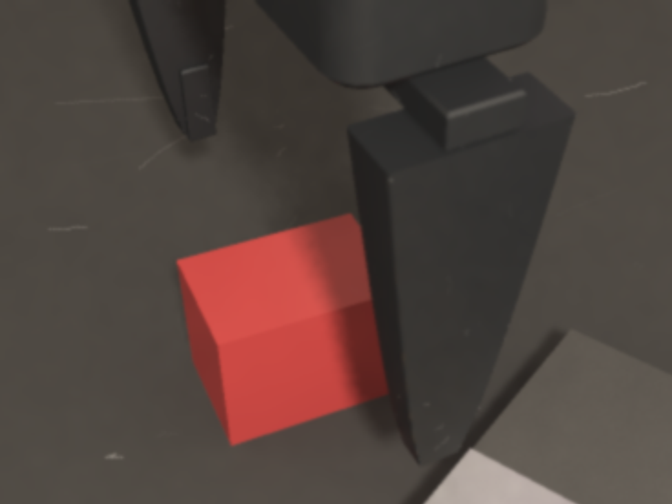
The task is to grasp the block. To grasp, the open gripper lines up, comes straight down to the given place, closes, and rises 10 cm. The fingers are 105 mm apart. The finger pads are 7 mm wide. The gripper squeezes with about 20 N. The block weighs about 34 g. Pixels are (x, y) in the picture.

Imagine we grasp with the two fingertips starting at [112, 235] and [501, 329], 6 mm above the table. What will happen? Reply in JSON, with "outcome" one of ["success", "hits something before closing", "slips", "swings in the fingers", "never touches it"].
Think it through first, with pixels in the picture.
Way in: clear.
The fingers overlap it by 26 mm from their tips.
They meet a corner or a slope.
That's too steep for friction to hold.
Answer: {"outcome": "slips"}
